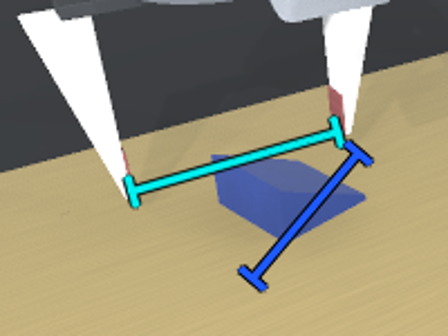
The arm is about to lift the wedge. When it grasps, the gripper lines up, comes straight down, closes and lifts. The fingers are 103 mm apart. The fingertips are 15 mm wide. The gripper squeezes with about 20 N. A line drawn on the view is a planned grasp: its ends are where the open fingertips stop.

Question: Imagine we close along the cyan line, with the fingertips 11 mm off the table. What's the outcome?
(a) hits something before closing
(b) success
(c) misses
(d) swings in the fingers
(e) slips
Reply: e
